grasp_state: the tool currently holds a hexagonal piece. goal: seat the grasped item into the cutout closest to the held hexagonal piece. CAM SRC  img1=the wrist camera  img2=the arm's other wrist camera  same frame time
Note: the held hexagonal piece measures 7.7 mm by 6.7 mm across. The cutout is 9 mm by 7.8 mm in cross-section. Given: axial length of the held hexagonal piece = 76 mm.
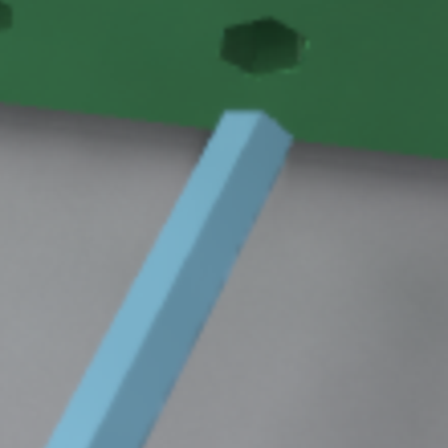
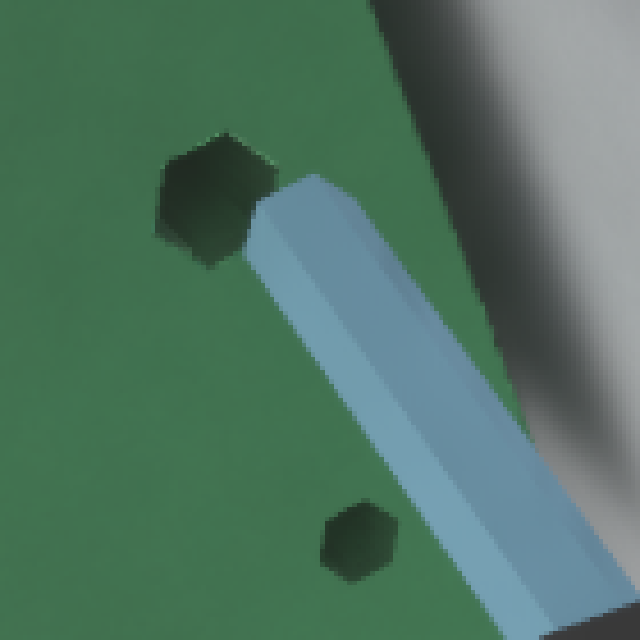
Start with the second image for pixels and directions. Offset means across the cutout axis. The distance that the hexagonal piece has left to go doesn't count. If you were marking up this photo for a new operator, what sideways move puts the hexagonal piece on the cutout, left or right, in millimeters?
Left, 2 mm
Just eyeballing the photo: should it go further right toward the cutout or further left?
It should go further left.
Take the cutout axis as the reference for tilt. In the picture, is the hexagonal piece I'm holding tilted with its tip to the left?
Yes
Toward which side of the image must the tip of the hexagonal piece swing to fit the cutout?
Right
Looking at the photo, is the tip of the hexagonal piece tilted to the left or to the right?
To the left.
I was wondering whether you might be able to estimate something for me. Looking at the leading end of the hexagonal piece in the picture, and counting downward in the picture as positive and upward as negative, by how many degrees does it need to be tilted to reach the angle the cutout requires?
+18°
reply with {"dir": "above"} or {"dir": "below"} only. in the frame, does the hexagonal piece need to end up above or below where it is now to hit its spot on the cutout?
{"dir": "below"}
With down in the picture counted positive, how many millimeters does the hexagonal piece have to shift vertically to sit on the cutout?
1 mm
